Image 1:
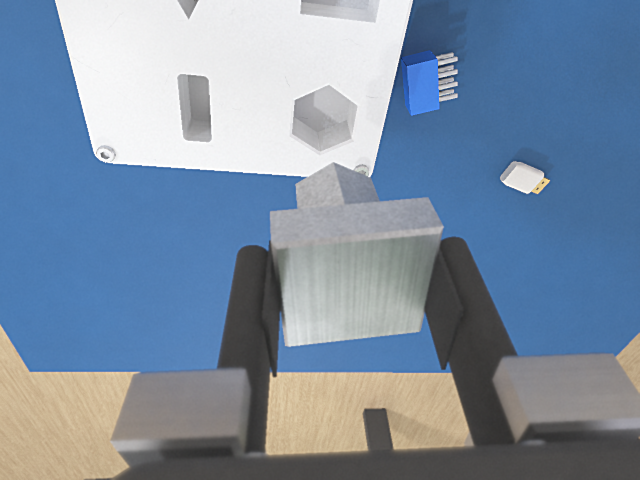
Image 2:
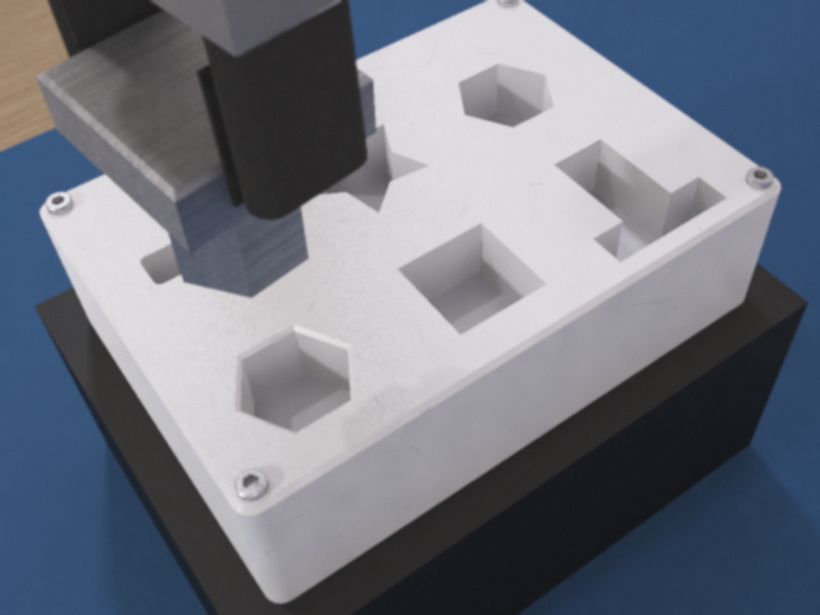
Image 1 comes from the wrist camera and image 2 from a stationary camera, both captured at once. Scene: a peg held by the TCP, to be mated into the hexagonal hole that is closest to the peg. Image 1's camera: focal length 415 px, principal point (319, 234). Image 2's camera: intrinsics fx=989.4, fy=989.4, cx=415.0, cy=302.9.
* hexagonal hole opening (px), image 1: (324, 121)
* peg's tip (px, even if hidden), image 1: (333, 197)
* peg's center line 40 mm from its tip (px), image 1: (356, 293)
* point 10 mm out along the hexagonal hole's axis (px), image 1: (326, 132)
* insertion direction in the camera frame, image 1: [-0.06, -0.65, 0.76]
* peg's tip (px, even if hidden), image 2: (242, 245)
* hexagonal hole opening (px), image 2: (294, 377)
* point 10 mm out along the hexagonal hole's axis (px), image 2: (288, 350)
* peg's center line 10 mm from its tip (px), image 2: (233, 209)
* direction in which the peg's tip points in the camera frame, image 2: [0.01, 0.61, 0.79]
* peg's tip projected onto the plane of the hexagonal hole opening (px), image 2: (278, 386)
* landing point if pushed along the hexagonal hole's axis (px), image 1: (323, 131)
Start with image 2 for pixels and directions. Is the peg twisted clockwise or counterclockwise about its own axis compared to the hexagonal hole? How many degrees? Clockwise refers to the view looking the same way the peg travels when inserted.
counterclockwise, 8°
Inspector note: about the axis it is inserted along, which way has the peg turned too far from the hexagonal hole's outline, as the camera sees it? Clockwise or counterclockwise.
counterclockwise
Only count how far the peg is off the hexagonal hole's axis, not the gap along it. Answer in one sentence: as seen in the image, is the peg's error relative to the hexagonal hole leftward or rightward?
Its error is leftward.
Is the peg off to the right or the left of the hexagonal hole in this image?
The left
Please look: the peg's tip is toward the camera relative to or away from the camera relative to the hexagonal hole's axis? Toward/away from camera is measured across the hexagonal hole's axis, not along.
toward
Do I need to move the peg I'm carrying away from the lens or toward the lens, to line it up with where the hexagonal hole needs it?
I need to move it away from the lens.
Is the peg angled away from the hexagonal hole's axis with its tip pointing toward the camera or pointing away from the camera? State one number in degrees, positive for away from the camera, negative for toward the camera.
3
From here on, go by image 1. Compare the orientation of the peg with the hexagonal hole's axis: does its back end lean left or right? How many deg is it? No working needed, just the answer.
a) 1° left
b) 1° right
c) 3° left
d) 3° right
d
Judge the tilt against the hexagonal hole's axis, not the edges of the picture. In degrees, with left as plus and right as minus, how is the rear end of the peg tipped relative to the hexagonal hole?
-3°
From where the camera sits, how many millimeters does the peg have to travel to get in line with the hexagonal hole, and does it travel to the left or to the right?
1.0 mm, to the right
